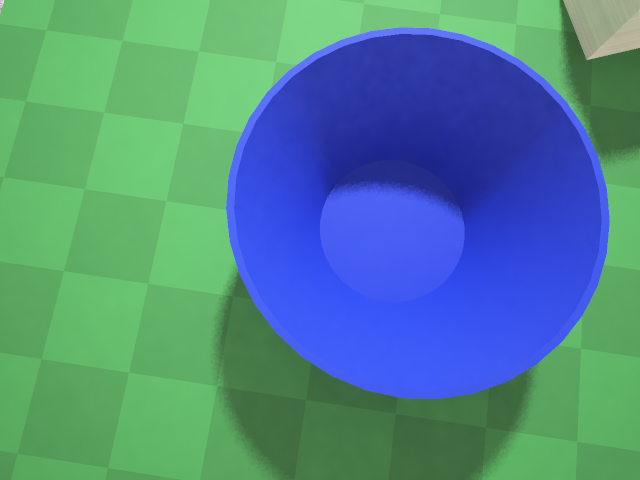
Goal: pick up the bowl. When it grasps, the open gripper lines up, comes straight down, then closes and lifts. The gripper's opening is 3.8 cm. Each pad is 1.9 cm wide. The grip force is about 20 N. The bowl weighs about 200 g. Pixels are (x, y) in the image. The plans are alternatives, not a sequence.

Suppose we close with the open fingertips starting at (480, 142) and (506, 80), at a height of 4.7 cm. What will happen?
It swings in the fingers, since they grip too far from its center of mass.

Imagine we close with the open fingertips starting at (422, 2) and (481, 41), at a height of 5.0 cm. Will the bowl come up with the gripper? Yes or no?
No
